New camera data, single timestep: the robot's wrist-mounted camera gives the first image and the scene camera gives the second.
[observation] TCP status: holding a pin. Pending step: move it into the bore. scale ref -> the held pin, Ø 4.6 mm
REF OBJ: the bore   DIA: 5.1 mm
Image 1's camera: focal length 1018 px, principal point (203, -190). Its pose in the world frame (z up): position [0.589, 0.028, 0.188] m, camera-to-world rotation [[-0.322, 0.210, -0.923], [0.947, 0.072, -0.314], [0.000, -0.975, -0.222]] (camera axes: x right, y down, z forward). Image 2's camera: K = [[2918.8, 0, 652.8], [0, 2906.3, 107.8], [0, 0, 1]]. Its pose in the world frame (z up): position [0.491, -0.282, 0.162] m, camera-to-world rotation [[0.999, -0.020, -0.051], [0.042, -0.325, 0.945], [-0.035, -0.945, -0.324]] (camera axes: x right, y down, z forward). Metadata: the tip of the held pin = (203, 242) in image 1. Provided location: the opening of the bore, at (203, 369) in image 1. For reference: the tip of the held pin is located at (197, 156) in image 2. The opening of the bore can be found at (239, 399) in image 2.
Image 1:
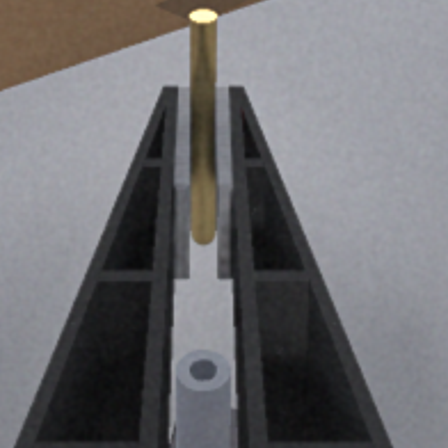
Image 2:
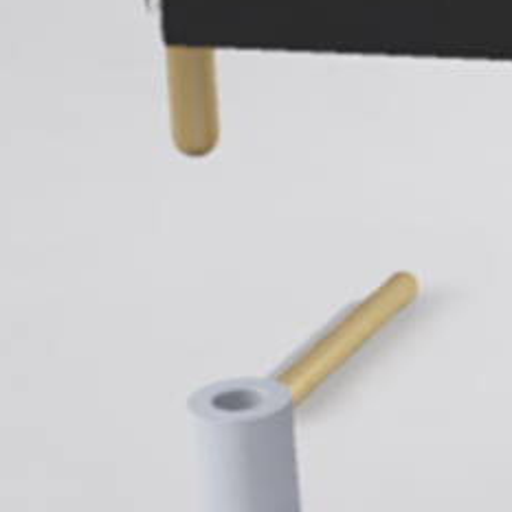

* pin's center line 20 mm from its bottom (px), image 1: (203, 145)
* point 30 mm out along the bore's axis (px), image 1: (203, 227)
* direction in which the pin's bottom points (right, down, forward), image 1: [0.00, 0.97, 0.24]
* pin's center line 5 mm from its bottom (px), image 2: (193, 106)
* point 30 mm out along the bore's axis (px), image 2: (213, 109)
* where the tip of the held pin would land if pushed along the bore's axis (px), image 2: (219, 401)
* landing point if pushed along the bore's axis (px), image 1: (203, 362)
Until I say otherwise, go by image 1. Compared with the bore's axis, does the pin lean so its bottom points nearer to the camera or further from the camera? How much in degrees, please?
1 deg further
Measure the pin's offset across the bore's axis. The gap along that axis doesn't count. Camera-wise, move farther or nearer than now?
Nearer
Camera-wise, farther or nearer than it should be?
Farther
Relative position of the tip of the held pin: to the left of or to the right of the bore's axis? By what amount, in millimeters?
0 mm
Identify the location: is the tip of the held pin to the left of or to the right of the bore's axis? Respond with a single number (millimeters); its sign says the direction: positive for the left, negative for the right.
0
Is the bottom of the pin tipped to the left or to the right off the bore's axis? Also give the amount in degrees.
0 deg
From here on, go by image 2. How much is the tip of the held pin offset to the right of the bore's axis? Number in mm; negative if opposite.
-2
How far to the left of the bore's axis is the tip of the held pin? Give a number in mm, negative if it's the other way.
+2
